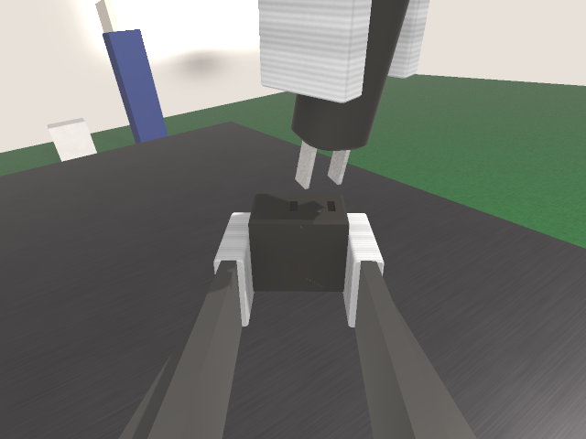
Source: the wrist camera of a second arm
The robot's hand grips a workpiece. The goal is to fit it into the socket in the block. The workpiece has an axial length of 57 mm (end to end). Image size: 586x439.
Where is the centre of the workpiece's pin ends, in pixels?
[318, 182]
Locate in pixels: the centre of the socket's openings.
[312, 206]
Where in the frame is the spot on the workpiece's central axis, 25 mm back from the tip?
[335, 108]
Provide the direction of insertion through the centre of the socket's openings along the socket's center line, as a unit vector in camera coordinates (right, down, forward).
[0.00, 0.86, 0.50]
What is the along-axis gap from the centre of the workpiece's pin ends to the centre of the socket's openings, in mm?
8.6 mm
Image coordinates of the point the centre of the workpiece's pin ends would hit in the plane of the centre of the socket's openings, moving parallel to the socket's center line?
[317, 205]
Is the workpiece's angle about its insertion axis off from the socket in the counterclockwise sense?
Yes.
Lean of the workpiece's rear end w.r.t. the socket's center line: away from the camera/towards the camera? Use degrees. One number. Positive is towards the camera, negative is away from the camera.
+4
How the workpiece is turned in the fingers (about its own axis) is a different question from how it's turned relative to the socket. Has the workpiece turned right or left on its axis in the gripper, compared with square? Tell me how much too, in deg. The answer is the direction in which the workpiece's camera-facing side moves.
left, 24°
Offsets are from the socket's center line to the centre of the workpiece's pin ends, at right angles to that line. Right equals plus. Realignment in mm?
-1.6 mm
